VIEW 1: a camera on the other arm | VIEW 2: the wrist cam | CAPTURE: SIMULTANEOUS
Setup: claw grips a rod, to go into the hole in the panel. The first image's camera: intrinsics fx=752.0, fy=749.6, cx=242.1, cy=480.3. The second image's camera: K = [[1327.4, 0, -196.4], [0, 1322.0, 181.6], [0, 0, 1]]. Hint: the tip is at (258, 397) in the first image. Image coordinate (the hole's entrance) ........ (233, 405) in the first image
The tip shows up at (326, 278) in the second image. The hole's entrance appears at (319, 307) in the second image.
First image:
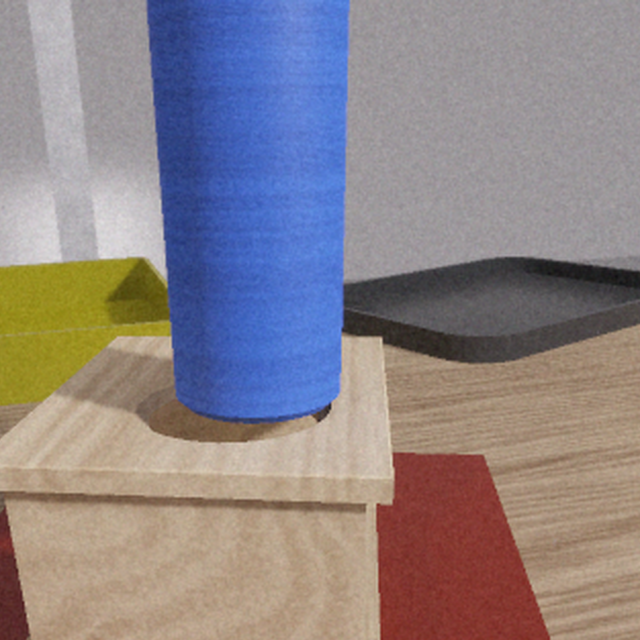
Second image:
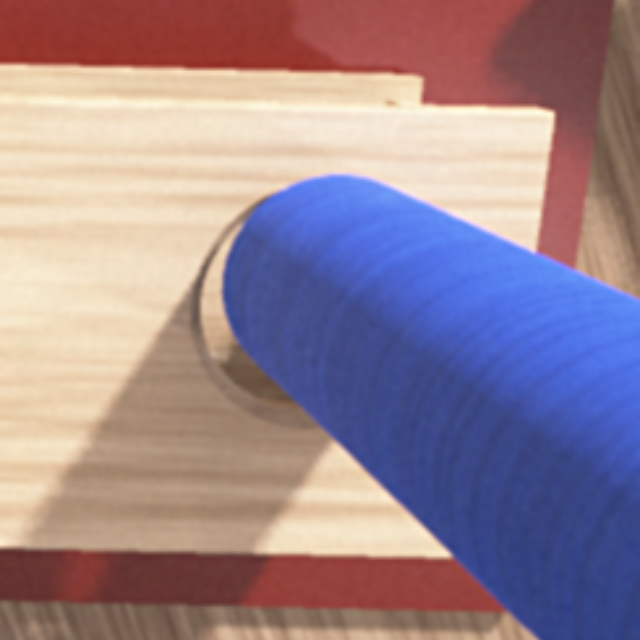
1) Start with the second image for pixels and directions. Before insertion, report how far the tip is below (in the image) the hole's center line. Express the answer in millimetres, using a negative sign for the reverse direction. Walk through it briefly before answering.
Tip at (326, 278), hole at (319, 307)
Gap along the axis ≈ 1.5 mm
Pushed straight in, it lands at (322, 275)
Its miss has a component of 32.2 px toward the top of the picture
Scale that way ≈ 7.43 px/mm
Offset = 32.2 / 7.43 = 4.3 mm
Answer: -4.3

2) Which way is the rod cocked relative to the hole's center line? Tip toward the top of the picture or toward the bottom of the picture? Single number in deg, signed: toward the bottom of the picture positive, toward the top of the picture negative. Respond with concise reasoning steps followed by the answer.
Tip at (326, 278)
50 mm back along its center line: (538, 424)
If it were straight, that would be at (538, 424)
The difference has a component of 0.0 px toward the top of the picture
At about 10.37 px/mm, that's 0.0 / 10.37 = 0.0 mm
Its back end leans asin(0.0 / 50) = 0° that way
Answer: 0
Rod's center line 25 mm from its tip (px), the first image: (254, 246)
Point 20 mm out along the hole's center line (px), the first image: (228, 288)
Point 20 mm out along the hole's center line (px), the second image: (385, 357)
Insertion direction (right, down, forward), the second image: [0.00, -0.20, 0.98]
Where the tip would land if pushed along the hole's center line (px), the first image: (258, 405)

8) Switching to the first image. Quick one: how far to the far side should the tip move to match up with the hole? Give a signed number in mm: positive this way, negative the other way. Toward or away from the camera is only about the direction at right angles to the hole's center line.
+0.6
